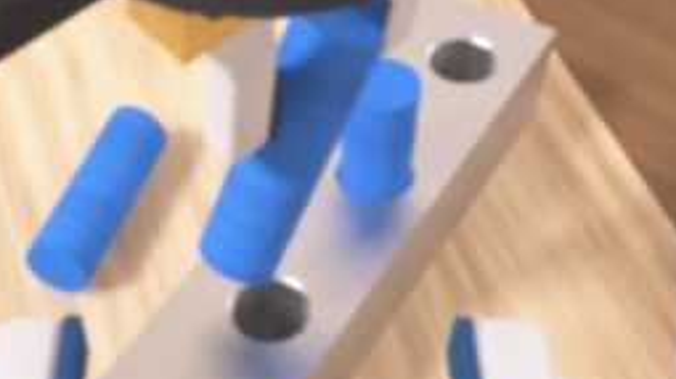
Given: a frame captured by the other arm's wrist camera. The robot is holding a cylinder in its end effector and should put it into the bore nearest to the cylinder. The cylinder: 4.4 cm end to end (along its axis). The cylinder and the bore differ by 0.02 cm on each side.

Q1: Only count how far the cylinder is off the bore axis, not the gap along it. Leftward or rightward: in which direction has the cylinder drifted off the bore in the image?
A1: Leftward
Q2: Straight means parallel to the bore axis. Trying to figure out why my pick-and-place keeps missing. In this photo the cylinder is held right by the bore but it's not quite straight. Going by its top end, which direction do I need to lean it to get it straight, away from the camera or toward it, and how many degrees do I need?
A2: Toward the camera, 13°
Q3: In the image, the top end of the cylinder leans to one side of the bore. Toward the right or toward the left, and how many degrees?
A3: Toward the right, 24°
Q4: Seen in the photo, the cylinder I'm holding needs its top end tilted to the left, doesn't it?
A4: Yes
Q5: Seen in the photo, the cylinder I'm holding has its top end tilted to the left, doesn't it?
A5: No
